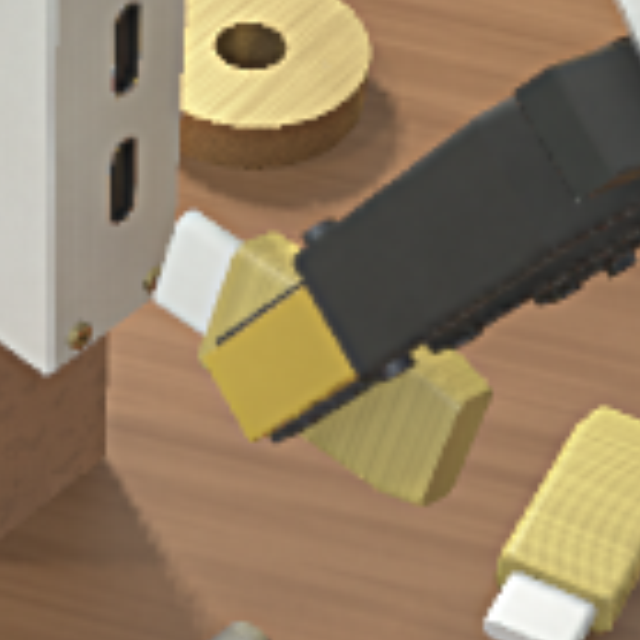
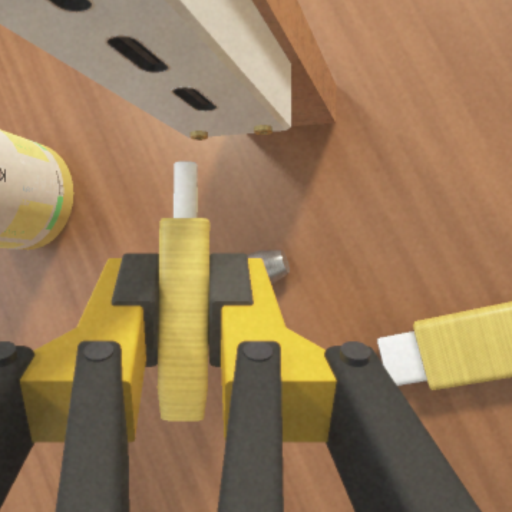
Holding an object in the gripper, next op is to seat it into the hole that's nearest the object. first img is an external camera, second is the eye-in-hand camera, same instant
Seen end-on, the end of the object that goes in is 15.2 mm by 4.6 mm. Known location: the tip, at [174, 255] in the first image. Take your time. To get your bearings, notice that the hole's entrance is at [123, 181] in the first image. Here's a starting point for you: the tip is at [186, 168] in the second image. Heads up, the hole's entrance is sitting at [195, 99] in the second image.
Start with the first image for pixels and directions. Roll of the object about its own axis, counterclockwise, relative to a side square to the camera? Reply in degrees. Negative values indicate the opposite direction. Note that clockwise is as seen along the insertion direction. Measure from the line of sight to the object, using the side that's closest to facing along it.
32
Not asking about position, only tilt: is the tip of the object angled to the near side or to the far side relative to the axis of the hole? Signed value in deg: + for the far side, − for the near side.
0
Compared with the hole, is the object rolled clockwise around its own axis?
yes
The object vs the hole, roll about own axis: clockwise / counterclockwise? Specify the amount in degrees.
21 degrees clockwise
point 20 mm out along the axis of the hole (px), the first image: [227, 251]
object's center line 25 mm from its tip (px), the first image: [309, 348]
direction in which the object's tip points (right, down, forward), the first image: [-0.72, -0.52, 0.46]
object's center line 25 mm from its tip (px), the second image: [185, 287]
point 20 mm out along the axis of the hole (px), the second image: [194, 198]
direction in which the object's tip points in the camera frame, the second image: [0.01, -1.00, 0.03]
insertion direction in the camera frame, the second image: [0.01, -1.00, 0.03]
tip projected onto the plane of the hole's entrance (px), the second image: [187, 106]
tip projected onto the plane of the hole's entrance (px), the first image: [106, 209]
